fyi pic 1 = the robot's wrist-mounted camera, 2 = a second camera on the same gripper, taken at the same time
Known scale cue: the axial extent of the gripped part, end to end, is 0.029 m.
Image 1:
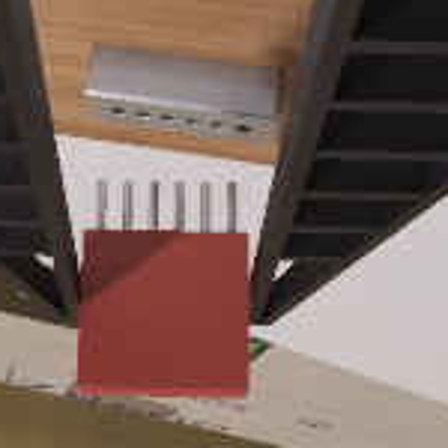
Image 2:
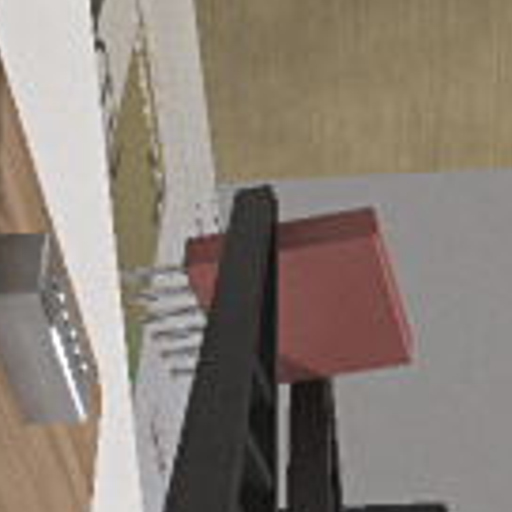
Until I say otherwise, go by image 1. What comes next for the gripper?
Swing the gripped part's back end 10° to the left, pivoting on its leading end. Twist it 5° anticlockwise, as seen from its back end. Then slide it straight in.
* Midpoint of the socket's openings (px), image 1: (180, 120)
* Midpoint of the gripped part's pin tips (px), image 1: (167, 182)
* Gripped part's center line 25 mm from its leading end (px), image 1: (163, 361)
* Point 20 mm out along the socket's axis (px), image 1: (151, 256)
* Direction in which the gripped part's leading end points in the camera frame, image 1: [0.02, -0.96, 0.27]
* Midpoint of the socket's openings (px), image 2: (69, 331)
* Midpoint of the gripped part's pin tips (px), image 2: (148, 327)
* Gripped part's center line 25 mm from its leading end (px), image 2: (358, 293)
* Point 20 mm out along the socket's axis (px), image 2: (239, 323)
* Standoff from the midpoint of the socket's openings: 9.3 mm
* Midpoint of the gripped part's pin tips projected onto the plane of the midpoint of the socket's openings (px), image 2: (69, 331)
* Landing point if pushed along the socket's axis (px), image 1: (180, 120)
